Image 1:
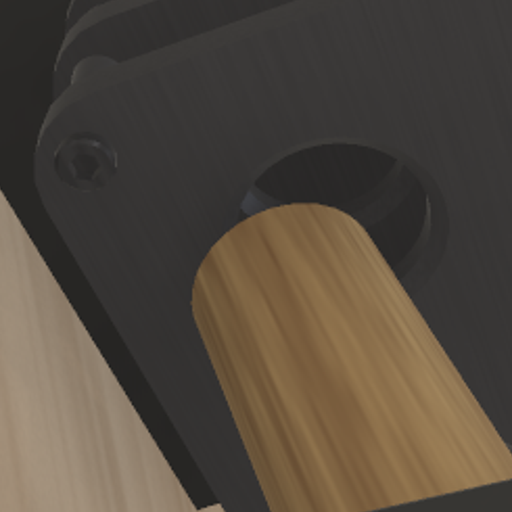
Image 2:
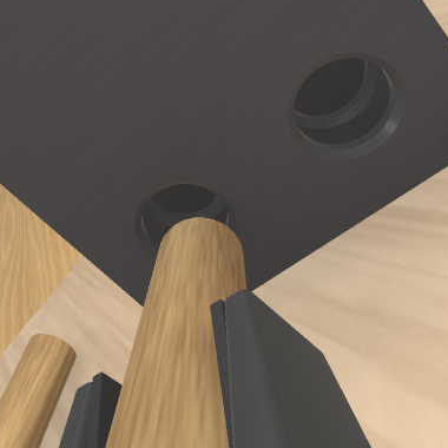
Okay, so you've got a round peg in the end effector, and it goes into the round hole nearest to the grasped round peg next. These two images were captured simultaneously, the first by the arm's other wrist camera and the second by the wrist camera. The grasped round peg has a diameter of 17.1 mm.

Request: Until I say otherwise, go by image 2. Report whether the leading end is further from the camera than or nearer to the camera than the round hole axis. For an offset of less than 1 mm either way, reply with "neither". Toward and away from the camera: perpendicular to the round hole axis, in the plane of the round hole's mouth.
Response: further

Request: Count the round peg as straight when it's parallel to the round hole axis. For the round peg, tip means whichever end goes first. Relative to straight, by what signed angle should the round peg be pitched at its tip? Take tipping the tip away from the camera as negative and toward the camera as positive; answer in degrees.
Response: +13°

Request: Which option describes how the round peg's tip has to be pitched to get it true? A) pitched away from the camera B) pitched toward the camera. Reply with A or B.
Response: B

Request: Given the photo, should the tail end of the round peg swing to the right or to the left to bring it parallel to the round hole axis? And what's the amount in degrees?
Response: right, 4 degrees

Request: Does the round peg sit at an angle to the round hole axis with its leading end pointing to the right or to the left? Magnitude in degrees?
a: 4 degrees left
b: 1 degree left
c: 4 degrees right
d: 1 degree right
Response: c
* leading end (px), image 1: (286, 285)
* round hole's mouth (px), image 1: (336, 236)
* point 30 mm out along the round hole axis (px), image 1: (377, 476)
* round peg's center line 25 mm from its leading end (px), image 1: (389, 485)
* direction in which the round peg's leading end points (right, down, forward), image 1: [-0.35, -0.52, 0.78]
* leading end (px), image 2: (200, 257)
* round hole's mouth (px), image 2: (185, 225)
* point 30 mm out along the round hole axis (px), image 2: (189, 330)
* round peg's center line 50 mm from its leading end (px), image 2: (185, 435)
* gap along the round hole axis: 5.4 mm
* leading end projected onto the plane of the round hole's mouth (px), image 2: (199, 241)
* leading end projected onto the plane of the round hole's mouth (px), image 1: (282, 251)

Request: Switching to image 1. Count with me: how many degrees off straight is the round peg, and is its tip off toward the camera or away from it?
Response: 2 degrees, toward the camera.

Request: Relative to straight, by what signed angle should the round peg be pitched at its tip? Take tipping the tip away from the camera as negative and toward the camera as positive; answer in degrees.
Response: -2°

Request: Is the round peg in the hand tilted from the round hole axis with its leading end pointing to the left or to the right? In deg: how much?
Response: left, 14 degrees
